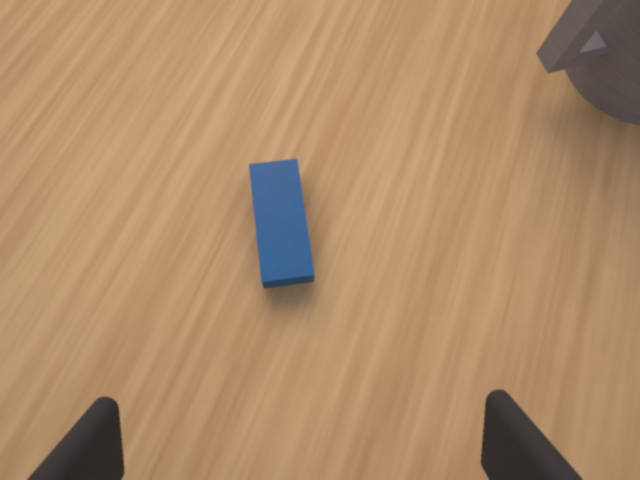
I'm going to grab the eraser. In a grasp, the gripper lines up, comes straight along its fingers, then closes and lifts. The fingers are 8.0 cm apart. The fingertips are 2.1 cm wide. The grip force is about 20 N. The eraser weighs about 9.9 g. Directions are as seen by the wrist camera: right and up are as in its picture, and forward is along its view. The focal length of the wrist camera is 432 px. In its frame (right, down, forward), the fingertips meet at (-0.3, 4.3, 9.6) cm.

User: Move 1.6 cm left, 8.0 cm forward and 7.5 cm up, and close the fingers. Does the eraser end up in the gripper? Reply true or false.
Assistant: false

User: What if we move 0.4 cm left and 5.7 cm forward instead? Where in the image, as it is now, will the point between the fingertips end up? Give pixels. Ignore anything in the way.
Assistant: (300, 362)

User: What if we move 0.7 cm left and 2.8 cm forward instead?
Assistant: (282, 390)

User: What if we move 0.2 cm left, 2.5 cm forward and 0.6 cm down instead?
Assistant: (300, 417)
